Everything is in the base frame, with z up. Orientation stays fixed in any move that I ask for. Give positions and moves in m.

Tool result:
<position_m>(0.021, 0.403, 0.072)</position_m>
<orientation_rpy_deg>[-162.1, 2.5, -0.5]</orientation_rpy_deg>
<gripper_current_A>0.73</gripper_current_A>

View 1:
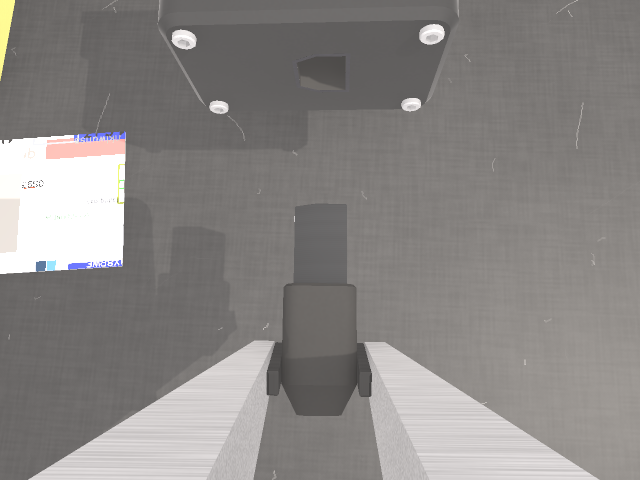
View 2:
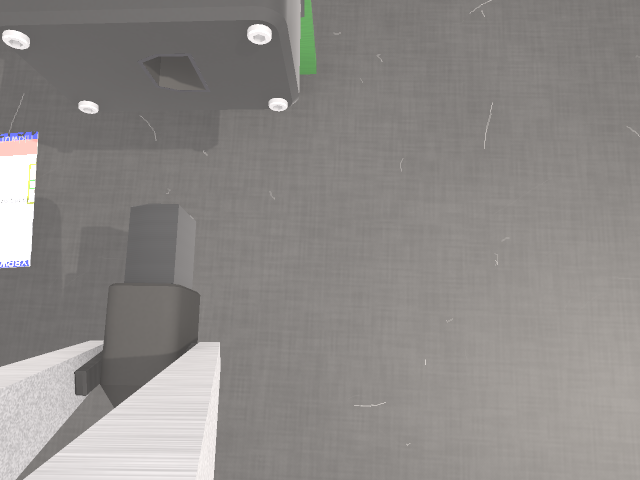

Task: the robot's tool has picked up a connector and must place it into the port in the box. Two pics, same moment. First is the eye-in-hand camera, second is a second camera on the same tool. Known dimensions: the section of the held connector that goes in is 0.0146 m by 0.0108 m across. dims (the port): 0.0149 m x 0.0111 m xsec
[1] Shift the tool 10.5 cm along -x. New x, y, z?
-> (-0.084, 0.403, 0.072)
